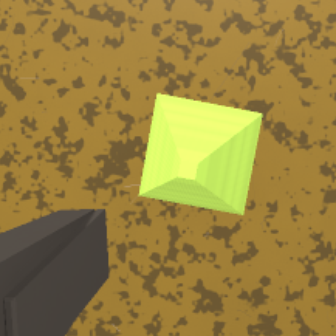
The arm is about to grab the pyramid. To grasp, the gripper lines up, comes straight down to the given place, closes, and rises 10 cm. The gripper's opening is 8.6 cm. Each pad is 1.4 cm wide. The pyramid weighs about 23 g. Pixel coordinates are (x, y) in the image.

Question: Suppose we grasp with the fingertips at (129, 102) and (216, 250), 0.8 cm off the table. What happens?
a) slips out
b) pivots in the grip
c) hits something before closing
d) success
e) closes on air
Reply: a
